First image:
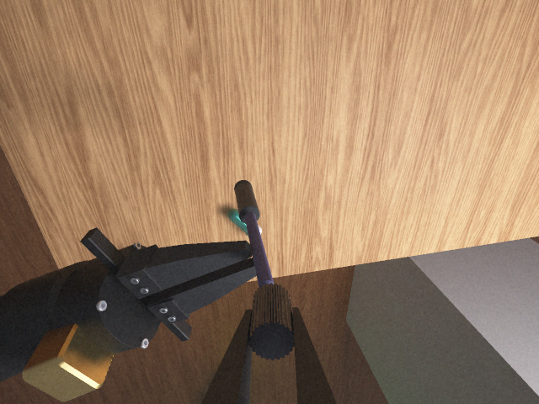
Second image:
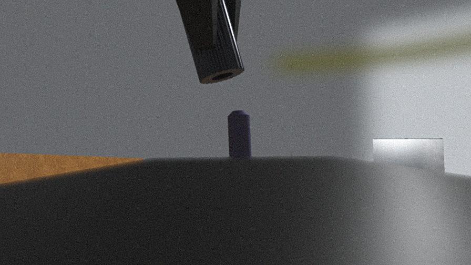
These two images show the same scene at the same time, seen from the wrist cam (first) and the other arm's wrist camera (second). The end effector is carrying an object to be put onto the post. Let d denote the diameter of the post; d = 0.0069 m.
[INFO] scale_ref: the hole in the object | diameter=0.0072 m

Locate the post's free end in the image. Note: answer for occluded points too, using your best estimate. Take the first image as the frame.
(267, 288)
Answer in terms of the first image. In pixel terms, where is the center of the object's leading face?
(271, 299)
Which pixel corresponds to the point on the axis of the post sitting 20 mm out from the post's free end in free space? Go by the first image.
(275, 324)
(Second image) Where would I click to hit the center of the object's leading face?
(222, 76)
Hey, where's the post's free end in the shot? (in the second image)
(238, 111)
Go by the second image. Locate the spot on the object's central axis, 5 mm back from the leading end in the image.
(218, 61)
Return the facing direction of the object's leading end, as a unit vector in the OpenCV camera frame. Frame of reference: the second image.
[0.27, 0.96, -0.02]
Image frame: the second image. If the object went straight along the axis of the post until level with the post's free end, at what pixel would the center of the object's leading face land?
(223, 113)
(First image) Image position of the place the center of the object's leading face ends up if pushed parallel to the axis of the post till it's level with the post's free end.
(266, 279)
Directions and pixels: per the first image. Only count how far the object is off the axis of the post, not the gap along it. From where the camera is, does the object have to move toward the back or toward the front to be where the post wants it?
back
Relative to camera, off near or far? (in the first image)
Near
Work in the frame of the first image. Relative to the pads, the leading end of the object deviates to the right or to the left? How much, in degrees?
2° left
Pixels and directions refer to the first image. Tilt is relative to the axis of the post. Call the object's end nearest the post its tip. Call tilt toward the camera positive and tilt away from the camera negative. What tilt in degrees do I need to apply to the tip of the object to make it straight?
+12°
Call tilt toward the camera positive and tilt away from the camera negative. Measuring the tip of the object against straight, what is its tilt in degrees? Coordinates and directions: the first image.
-12°
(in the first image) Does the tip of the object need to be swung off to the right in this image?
No.
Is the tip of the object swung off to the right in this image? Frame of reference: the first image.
Yes.
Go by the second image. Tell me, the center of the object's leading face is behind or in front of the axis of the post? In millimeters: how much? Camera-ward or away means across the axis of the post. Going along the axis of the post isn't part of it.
2 mm behind
